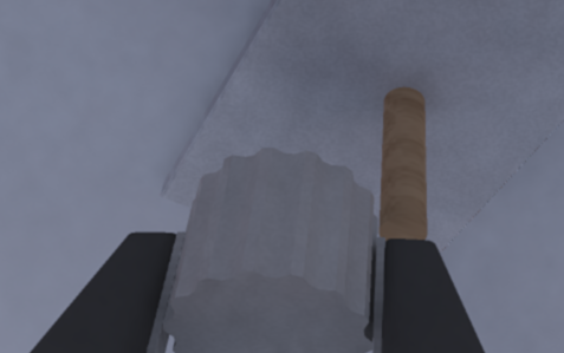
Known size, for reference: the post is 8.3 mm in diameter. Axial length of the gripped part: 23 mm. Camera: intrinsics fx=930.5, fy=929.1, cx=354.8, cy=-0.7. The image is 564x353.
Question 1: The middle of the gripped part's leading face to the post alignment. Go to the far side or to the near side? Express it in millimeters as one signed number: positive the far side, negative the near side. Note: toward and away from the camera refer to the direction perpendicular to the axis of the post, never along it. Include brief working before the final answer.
Leading end at [285, 212], post at [403, 233]
Gap along the axis ≈ 2.9 mm
Pushed straight on, it lands at [287, 199]
Its miss has a component of 25.2 px to the near side
Scale that way ≈ 3.93 px/mm
Offset = 25.2 / 3.93 = 6.4 mm
Final answer: 6.4

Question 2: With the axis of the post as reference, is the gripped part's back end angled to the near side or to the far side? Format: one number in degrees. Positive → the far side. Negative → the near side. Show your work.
If it were straight, the gripped part would be seen about 50° from end-on
It's seen about 50° from end-on
Its back end leans 50 - 50 = 0°
Final answer: 0

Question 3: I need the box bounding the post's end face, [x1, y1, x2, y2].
[379, 217, 427, 248]

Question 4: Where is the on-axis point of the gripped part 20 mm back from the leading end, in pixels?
[270, 318]

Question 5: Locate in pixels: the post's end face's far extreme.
[401, 248]

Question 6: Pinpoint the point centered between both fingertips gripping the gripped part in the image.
[281, 243]

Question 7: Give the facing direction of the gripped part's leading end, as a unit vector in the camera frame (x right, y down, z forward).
[0.05, -0.60, 0.80]

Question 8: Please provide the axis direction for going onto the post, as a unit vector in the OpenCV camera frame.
[0.05, -0.59, 0.80]

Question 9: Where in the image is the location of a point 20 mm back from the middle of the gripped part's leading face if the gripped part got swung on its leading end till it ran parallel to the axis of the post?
[270, 317]
